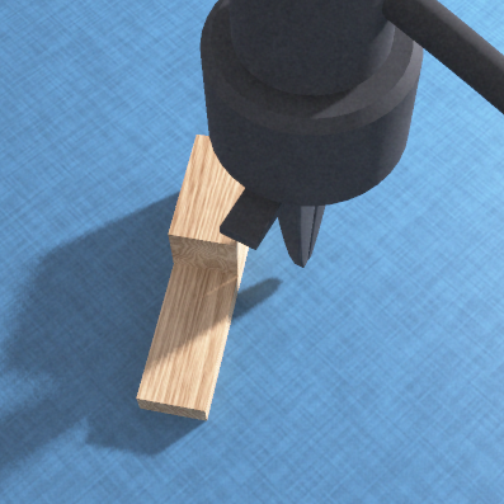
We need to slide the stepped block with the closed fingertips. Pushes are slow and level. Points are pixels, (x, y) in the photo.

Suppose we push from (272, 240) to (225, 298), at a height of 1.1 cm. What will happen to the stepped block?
It slides, and turns clockwise by about 5° (seen from above).
